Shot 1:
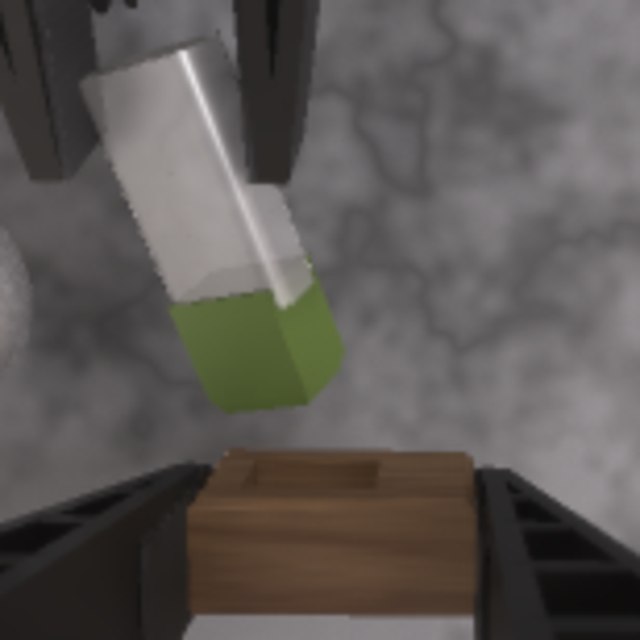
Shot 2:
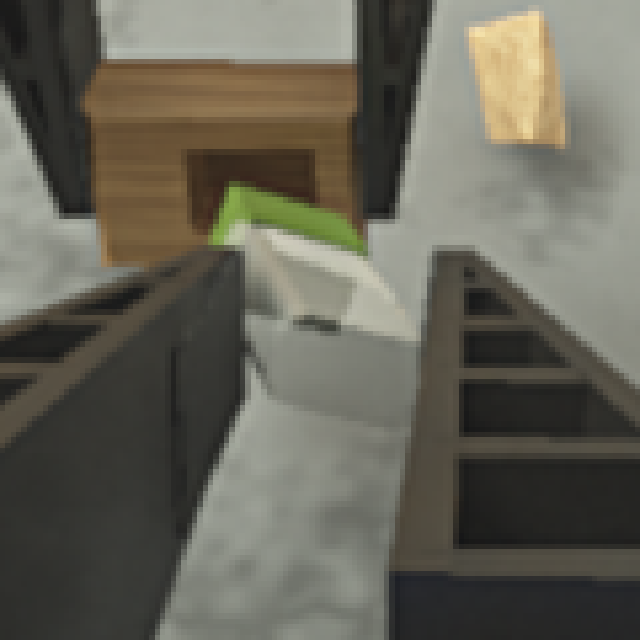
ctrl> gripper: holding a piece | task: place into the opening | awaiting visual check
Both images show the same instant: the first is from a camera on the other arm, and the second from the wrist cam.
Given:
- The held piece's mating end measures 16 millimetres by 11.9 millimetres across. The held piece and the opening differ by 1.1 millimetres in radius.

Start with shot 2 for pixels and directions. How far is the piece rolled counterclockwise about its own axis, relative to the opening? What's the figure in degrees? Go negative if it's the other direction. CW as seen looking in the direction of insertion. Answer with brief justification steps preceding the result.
Across its tip, its midline runs from x=256, y=267 to x=282, y=201
Matched to the opening, that would run from x=271, y=268 to x=267, y=200
So it's rolled about 24° clockwise
So: -24

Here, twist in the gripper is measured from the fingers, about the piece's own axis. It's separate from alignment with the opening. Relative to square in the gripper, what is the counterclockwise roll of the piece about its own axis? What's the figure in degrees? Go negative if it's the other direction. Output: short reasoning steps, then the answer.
Across its tip, its midline runs from x=256, y=267 to x=282, y=201
Square in the fingers, that would run from x=270, y=268 to x=268, y=199
So it's rolled about 22° clockwise
So: -22

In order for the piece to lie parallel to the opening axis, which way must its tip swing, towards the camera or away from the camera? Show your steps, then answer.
Tip at x=269, y=234
30 mm back along its center line: x=318, y=315
If it were straight, that would be at x=239, y=368
The difference has a component of 57.4 px towards the camera
At about 6.86 px/mm, that's 57.4 / 6.86 = 8.4 mm
Its tail end leans asin(8.4 / 30) = 16° that way, so its tip points away from the camera
So: towards

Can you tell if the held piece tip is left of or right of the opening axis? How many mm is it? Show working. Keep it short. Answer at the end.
Tip at x=269, y=234, opening at x=252, y=193
Gap along the axis ≈ 11.8 mm
Pushed straight in, it lands at x=279, y=190
Its miss has a component of 25.9 px right
Scale that way ≈ 7.13 px/mm
Offset = 25.9 / 7.13 = 3.6 mm
So: right, 3.6 mm

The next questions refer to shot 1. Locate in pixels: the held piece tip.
x=284, y=391

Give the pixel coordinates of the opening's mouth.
x=313, y=472

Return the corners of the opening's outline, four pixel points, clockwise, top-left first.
x=257, y=458, x=380, y=460, x=374, y=488, x=240, y=486

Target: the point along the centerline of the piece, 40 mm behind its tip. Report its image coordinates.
x=169, y=113

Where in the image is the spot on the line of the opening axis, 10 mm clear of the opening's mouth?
x=312, y=403

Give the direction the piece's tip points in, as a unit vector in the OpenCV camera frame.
[0.30, 0.86, 0.42]

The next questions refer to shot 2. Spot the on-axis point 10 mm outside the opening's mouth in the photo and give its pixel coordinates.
x=242, y=230

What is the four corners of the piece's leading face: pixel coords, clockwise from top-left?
x=235, y=187, x=327, y=214, x=302, y=280, x=210, y=254

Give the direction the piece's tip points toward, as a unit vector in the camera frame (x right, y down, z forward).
[-0.33, -0.30, 0.90]

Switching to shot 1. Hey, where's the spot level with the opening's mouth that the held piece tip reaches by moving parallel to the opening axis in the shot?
x=285, y=473

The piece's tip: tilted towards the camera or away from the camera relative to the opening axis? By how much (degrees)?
away, 10 degrees
